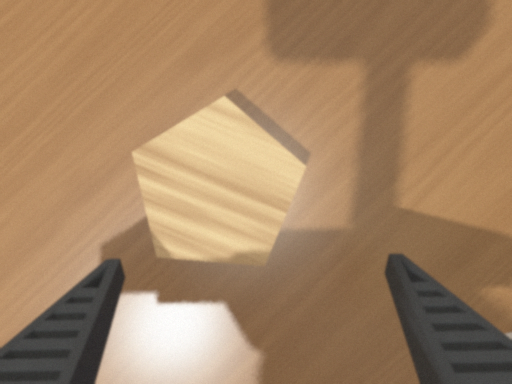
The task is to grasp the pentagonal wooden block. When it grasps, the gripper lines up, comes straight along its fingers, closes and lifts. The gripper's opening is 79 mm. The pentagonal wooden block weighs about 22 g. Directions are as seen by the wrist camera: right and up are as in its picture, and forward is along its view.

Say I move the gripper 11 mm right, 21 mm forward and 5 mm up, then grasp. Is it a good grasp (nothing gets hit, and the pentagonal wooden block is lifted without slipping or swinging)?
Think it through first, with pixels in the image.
Open fingertips: (173, 244) and (398, 240)
Their height above the table: 11 mm
Way in: a finger hits the pentagonal wooden block at (171, 258).
Answer: No.
